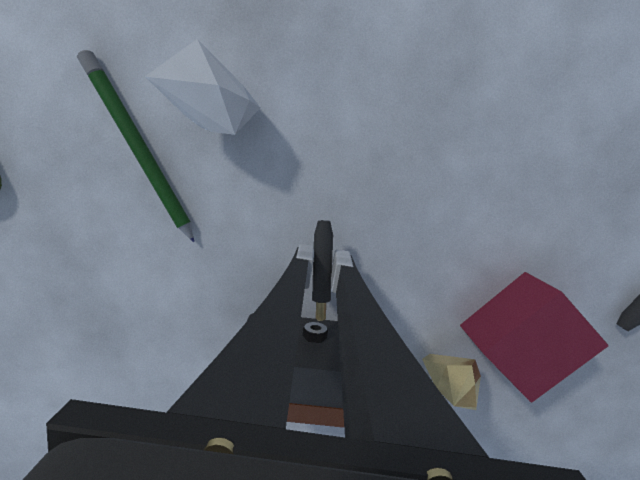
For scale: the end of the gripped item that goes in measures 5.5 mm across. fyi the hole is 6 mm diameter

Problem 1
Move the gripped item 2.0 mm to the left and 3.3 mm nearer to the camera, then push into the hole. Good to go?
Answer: No. Swing the gripped item's rear end 5° to the right and 3° nearer to the camera, pivoting on its tip. Then make that move, and push it straight in.
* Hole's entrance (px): [315, 327]
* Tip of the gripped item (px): [320, 319]
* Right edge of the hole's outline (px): [321, 328]
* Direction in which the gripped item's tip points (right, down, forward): [-0.03, 0.98, 0.17]
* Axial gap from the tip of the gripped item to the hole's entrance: 3.2 mm
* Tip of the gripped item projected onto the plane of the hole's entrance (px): [320, 325]
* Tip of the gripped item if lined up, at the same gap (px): [316, 322]
